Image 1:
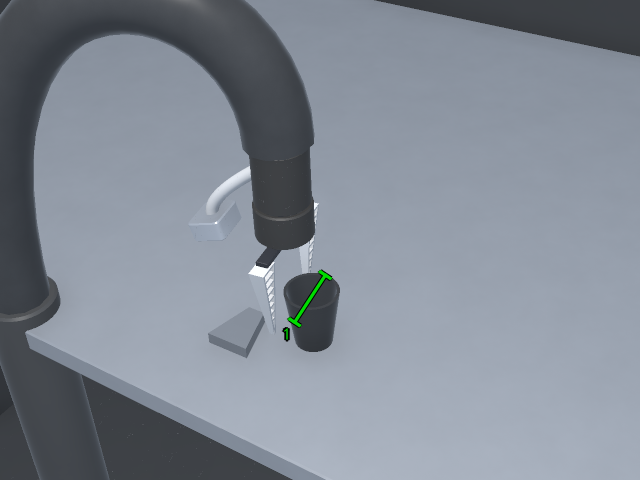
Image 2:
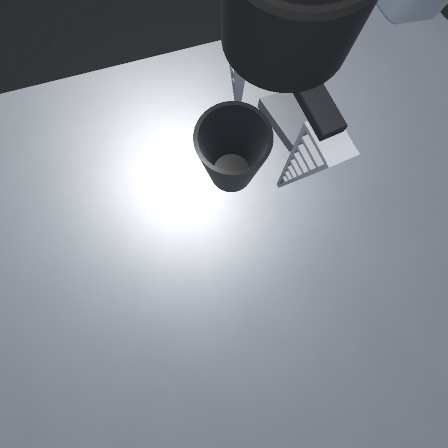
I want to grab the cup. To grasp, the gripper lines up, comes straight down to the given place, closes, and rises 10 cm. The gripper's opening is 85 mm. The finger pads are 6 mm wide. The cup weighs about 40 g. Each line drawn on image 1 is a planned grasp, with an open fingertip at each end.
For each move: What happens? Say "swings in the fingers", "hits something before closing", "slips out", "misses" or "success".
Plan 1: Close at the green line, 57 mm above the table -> success
